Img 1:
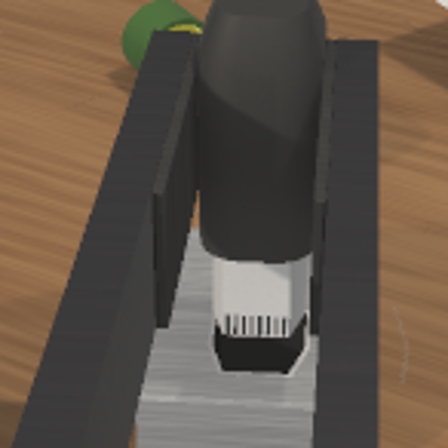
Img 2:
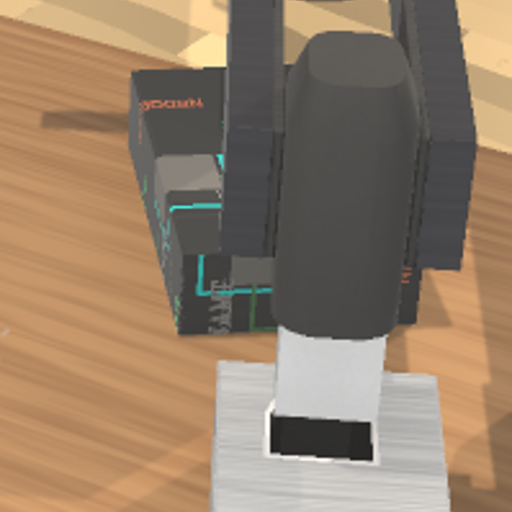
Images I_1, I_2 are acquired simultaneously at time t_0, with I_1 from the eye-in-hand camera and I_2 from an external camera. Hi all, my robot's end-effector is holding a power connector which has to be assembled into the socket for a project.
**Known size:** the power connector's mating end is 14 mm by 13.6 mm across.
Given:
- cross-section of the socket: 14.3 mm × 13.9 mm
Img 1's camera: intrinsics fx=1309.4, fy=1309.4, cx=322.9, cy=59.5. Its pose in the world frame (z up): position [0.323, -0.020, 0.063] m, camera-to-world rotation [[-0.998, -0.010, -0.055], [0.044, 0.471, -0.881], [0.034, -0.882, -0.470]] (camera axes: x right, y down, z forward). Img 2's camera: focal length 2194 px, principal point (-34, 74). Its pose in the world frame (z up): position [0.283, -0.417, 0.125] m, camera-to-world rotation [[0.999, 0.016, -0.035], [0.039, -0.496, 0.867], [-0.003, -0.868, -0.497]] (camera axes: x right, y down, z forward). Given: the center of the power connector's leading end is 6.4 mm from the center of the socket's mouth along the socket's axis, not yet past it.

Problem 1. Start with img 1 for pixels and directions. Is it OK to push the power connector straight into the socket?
Yes. It's lined up and straight, so push it straight in.
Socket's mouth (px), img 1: (259, 340)
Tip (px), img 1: (259, 307)
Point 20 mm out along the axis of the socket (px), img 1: (260, 232)
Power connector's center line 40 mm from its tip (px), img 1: (263, 72)
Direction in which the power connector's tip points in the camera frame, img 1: [-0.03, 0.88, 0.47]
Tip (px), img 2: (324, 387)
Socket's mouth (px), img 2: (320, 424)
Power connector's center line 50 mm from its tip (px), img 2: (355, 71)
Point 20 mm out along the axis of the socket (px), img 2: (332, 307)
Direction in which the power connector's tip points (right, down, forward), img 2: [0.00, 0.87, 0.50]
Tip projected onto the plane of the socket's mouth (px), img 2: (320, 424)
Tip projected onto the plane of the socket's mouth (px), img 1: (259, 340)
